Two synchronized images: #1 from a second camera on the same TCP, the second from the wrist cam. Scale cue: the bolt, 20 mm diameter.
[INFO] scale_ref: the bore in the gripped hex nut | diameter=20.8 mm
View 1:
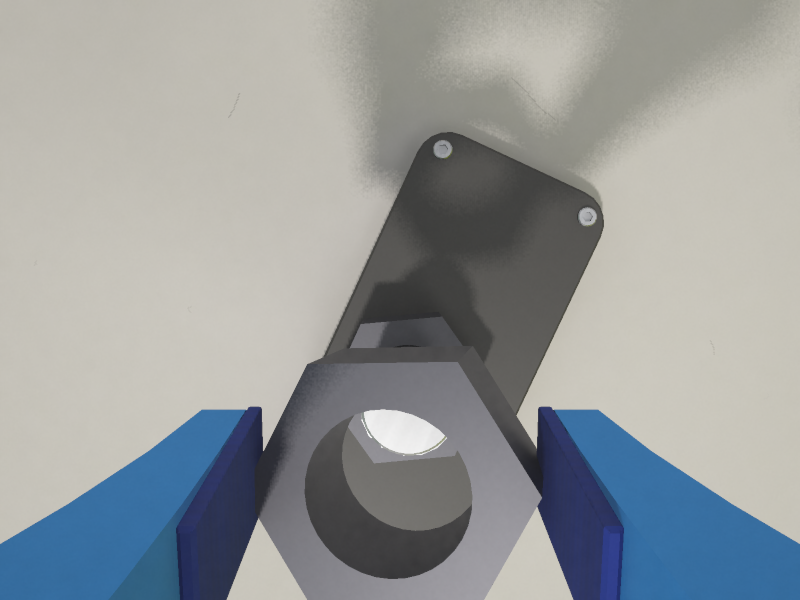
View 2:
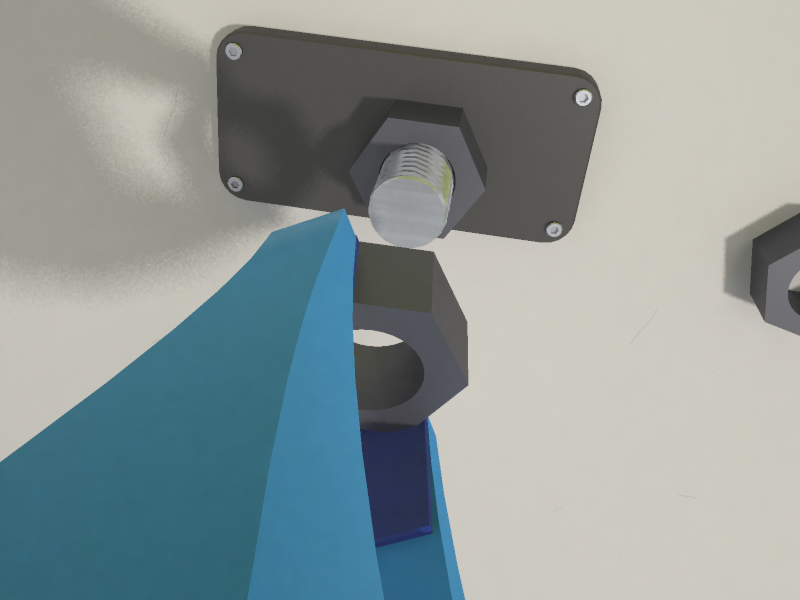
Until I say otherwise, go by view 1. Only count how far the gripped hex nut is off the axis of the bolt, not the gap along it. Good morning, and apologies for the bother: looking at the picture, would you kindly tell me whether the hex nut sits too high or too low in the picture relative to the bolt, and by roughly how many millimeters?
Too high, by 1.3 mm

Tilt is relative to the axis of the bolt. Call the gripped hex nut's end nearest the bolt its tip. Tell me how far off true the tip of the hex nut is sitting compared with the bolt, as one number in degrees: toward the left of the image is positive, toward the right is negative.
-11°

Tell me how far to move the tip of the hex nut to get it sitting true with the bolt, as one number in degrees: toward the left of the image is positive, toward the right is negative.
11°
